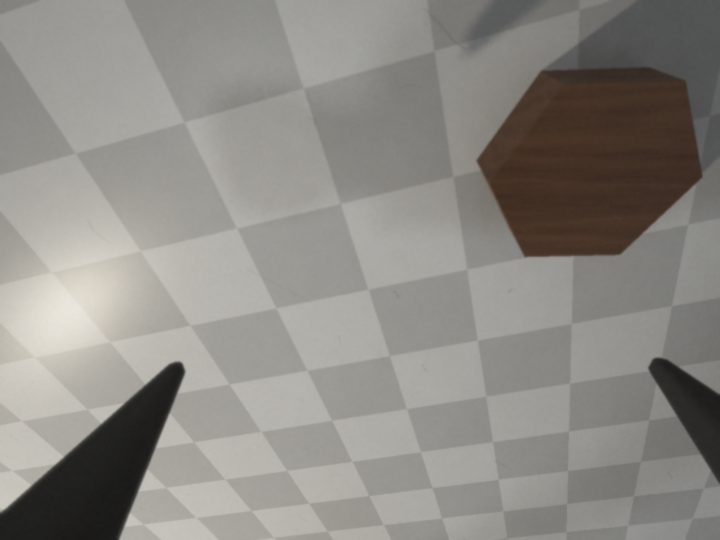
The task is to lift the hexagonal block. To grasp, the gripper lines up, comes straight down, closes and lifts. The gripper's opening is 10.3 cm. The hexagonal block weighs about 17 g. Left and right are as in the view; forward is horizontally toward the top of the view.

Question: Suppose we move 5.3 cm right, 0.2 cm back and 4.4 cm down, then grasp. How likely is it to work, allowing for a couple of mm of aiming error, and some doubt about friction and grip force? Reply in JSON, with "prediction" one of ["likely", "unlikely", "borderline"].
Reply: {"prediction": "unlikely"}

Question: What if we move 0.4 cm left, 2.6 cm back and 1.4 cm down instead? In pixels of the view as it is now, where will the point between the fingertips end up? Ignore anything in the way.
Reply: [387, 391]
